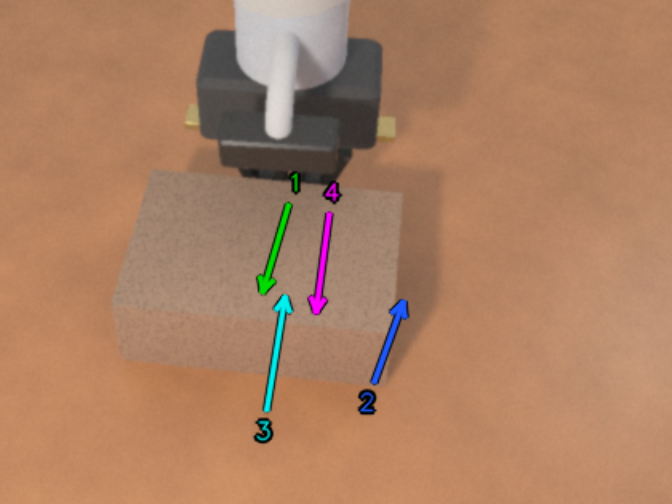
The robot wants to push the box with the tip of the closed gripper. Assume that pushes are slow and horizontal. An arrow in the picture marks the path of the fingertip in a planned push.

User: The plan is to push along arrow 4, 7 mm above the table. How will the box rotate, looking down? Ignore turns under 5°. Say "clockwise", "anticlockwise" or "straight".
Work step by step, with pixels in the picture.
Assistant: The push goes from (329, 214) to (316, 311).
In the picture, it goes mostly down.
The center of mass is at (264, 274). Projected to the push's height, it's at (265, 294).
The push's line passes right of the center of mass.
Pushing down, right of the center of mass, turns it clockwise.
Answer: clockwise
